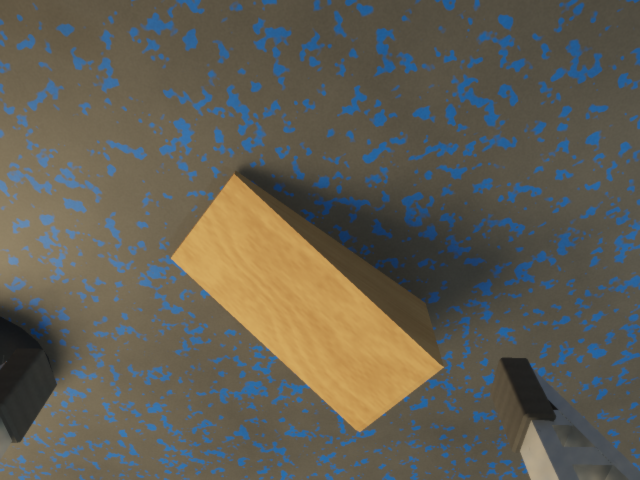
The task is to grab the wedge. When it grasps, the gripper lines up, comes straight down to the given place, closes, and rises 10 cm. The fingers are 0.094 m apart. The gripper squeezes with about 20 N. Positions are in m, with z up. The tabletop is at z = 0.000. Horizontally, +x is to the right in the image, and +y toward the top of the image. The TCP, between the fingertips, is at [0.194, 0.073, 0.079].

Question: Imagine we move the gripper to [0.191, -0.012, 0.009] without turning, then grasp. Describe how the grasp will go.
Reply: The fingers miss it, and close on air.

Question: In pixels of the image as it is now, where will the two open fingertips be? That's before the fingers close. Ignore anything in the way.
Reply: [184, 391] and [402, 395]

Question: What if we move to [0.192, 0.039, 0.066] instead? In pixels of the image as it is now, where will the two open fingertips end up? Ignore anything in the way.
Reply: [104, 423] and [449, 430]

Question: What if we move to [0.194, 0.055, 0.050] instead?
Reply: [121, 337] and [450, 343]
